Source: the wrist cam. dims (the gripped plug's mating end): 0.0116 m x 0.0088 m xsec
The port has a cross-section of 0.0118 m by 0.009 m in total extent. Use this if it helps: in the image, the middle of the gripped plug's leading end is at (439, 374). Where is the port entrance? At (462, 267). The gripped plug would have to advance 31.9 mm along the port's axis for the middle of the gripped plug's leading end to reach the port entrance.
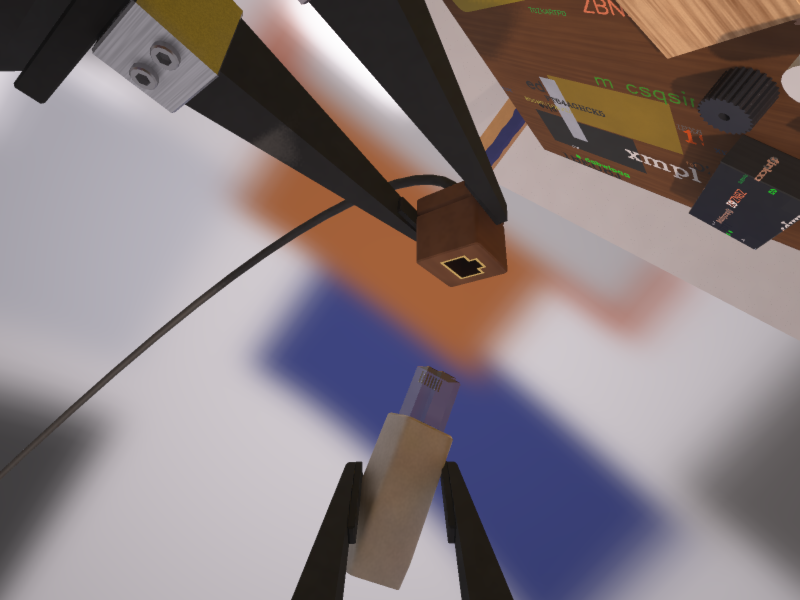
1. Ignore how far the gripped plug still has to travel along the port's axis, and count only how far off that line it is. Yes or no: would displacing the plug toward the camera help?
Yes
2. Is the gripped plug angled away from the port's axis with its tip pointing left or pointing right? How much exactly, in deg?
right, 20.6°
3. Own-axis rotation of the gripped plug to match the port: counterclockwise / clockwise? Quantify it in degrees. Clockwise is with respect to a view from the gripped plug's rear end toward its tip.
clockwise, 25.0°
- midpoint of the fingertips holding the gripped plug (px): (401, 468)
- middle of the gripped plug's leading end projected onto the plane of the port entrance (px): (438, 275)
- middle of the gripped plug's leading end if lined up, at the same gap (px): (466, 370)
